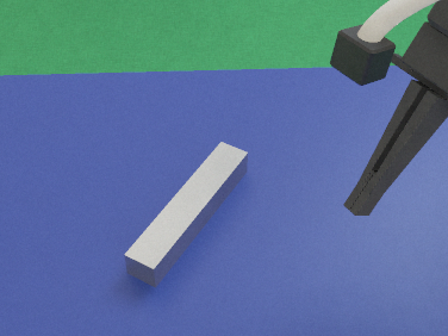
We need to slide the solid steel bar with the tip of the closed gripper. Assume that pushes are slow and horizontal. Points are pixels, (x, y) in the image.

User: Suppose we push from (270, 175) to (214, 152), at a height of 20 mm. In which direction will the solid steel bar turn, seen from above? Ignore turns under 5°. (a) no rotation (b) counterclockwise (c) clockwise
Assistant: b
